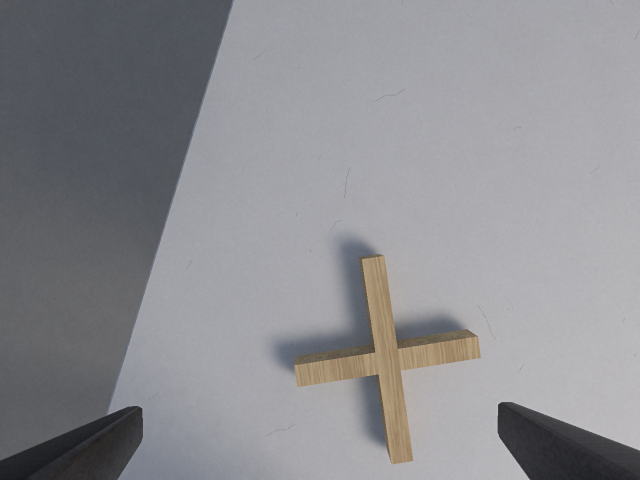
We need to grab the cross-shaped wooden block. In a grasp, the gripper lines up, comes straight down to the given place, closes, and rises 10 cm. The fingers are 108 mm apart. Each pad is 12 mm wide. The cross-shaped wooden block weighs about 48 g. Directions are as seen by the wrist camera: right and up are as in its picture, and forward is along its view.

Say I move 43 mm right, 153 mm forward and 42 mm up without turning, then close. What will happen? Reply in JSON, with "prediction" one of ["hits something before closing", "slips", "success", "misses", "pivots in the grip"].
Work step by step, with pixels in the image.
Open fingertips: [306, 257] and [448, 257]
Their height above the table: 9 mm
Way in: clear.
The fingers overlap it by 8 mm from their tips.
Width at the pads: 16 mm
Once gripped, the pads press on it head-on.
Weight: about 48 g
Center of mass: [385, 357], 76 mm horizontally from the middle of where it's gripped
The pads can hold that.
Answer: {"prediction": "success"}

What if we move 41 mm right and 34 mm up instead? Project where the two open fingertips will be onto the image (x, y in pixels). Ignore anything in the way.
[278, 310] and [629, 309]

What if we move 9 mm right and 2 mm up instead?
[173, 416] and [527, 412]
